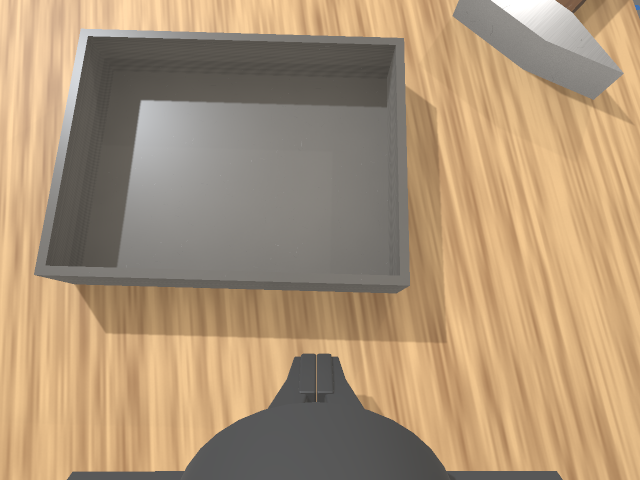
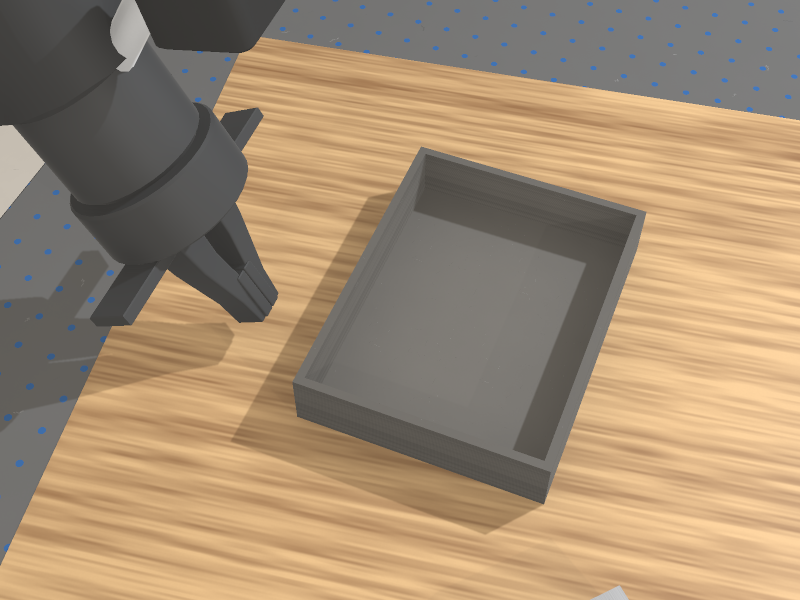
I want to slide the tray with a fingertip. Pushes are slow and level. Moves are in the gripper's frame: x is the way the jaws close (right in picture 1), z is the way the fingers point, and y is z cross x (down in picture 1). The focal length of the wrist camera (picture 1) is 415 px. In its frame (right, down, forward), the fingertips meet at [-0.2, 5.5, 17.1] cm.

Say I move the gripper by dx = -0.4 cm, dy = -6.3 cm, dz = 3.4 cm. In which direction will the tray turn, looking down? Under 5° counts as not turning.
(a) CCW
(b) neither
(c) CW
a

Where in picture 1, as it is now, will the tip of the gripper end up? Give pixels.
[308, 206]

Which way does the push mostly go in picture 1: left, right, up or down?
up
